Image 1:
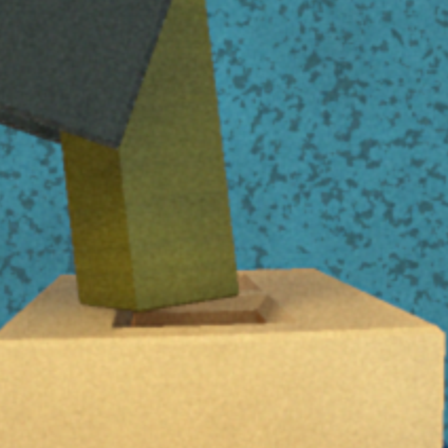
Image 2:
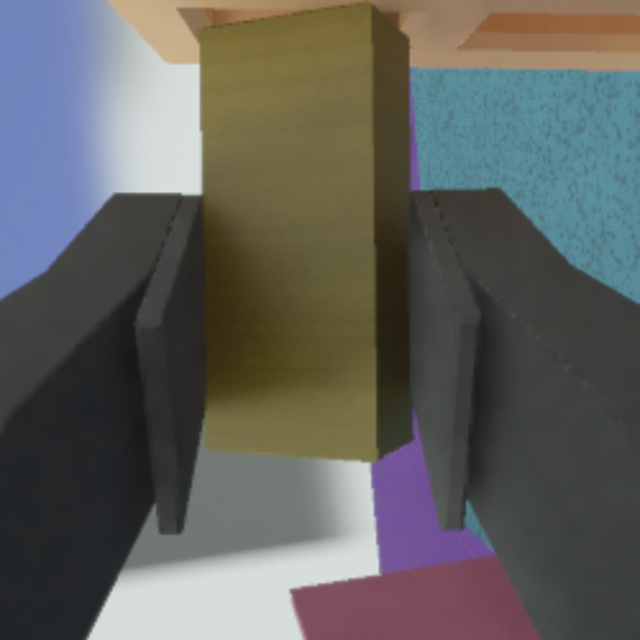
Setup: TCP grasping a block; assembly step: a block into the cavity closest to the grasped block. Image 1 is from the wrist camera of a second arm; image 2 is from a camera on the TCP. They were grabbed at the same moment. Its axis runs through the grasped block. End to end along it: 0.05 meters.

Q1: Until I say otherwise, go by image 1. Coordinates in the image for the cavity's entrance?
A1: (199, 309)

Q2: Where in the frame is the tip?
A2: (154, 301)

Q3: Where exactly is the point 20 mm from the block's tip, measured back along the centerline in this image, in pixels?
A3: (137, 151)

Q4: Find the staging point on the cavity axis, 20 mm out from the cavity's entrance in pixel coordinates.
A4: (195, 158)

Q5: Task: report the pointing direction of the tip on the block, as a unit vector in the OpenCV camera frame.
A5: [0.11, 0.99, 0.01]

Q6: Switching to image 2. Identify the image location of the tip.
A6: (306, 30)

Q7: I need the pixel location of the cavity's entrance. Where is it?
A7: (305, 30)

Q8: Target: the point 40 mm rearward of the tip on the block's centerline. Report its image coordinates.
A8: (310, 364)

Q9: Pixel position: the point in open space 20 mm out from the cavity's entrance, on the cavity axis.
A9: (303, 189)

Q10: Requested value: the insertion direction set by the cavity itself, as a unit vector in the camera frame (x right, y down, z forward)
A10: [0.02, -1.00, -0.10]

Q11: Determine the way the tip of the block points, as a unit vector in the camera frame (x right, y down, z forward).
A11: [-0.01, -1.00, -0.01]

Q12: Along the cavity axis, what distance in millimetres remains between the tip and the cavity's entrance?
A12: 1 mm

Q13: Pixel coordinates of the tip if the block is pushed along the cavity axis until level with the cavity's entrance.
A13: (306, 20)

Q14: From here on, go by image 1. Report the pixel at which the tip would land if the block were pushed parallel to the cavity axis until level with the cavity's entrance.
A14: (155, 310)

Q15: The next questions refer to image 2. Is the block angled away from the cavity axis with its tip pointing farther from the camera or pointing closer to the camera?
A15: farther

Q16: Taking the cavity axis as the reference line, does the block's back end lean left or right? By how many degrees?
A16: right, 2°

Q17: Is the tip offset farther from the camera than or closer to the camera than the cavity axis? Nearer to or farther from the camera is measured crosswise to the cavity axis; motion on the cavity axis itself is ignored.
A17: closer

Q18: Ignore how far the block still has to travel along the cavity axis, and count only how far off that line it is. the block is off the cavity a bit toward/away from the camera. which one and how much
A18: toward, 6 mm

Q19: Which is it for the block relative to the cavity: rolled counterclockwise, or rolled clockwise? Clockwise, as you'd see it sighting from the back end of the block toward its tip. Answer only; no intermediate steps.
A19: counterclockwise

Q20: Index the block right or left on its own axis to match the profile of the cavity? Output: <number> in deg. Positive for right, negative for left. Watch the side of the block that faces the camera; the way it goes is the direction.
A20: 24

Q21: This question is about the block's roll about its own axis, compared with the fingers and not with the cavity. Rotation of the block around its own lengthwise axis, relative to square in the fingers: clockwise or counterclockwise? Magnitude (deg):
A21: counterclockwise, 24°

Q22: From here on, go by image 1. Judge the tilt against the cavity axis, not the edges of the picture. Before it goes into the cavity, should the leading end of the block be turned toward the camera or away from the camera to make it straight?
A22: away

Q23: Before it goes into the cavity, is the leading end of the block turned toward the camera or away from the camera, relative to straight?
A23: toward
